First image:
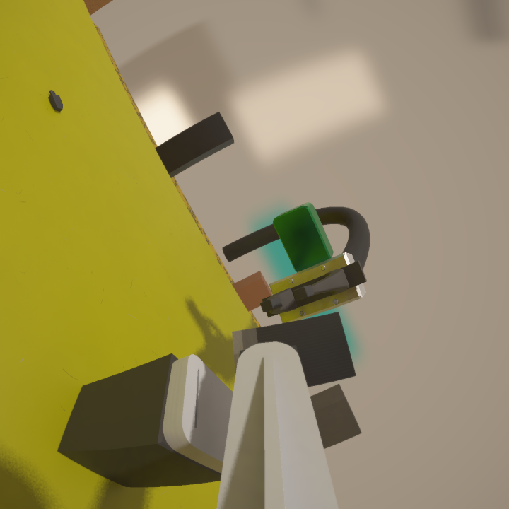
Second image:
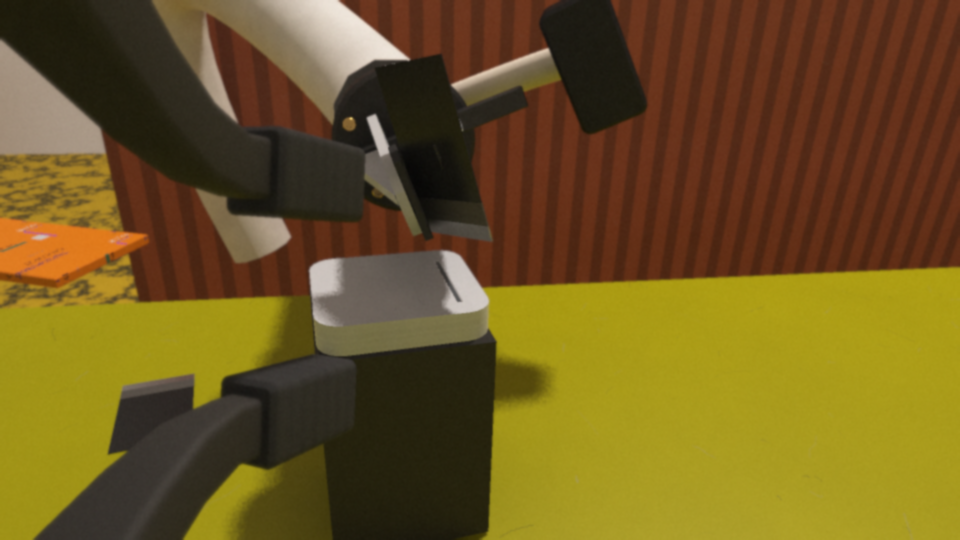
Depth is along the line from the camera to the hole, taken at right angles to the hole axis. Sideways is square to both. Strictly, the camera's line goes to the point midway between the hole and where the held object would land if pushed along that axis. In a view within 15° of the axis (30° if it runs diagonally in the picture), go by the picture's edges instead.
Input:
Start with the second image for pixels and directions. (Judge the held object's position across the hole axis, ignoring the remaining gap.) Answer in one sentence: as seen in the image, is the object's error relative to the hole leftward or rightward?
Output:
Its error is rightward.

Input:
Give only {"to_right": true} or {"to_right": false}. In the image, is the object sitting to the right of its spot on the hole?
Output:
{"to_right": true}

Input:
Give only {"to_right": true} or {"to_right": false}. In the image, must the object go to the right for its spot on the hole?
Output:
{"to_right": false}

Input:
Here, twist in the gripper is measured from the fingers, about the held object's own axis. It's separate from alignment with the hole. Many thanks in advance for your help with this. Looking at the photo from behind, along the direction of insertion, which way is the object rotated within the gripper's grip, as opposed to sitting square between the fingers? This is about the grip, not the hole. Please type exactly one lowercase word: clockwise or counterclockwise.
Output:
counterclockwise

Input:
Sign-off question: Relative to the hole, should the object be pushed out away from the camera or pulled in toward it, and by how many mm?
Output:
Out away from the camera, 10 mm

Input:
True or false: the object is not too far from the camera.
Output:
True

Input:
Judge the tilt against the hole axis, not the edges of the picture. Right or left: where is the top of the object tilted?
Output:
left

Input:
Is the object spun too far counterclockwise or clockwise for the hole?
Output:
Counterclockwise
